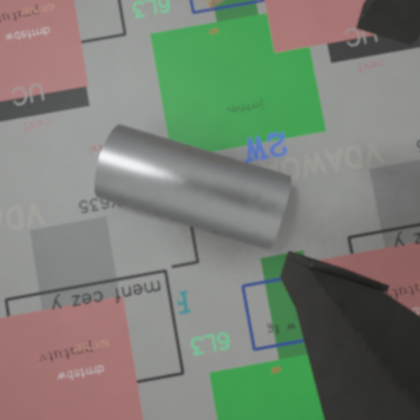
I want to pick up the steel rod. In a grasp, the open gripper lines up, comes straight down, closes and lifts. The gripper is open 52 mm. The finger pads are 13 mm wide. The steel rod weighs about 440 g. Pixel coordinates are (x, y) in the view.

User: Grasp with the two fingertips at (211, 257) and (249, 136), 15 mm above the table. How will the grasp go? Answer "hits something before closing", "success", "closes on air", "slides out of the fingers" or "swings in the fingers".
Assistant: success
